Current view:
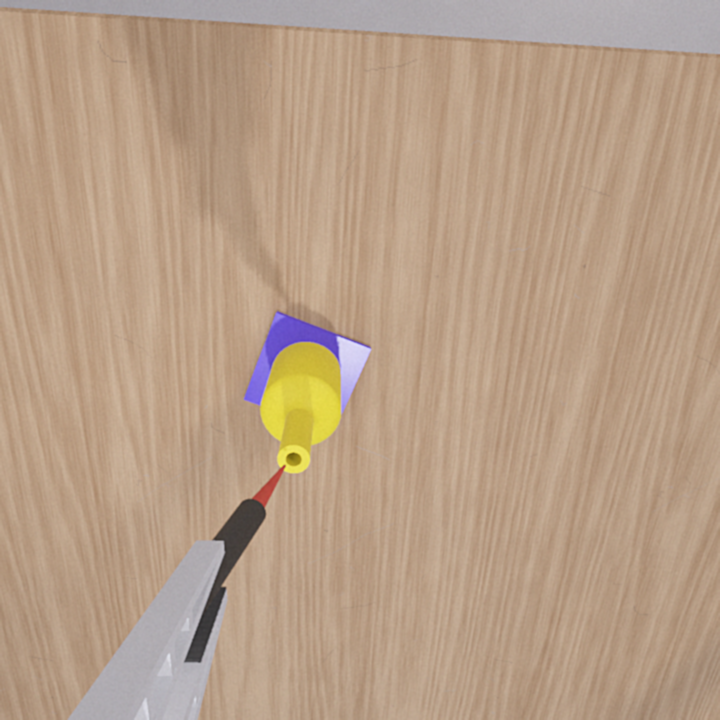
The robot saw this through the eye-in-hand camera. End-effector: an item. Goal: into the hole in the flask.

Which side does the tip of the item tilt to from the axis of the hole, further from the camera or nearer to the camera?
Further

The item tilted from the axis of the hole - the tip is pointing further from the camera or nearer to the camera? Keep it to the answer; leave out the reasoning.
Further

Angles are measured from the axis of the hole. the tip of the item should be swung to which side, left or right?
left

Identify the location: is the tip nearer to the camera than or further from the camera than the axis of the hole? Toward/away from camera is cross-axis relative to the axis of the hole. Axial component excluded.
Nearer

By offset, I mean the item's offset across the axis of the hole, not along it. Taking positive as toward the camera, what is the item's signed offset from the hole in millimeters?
+1.2 mm

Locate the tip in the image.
(284, 465)

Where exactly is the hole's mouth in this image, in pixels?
(293, 459)

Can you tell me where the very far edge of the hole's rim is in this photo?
(292, 466)

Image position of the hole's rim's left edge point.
(285, 458)

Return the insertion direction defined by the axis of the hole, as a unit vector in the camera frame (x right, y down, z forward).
[-0.04, -0.36, 0.93]

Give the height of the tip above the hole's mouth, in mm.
7.1 mm

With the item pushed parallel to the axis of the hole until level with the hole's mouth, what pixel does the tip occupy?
(286, 455)

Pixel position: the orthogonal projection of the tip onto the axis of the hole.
(292, 469)

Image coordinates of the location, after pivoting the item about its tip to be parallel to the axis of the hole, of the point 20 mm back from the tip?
(279, 497)

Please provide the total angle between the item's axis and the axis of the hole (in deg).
14 degrees
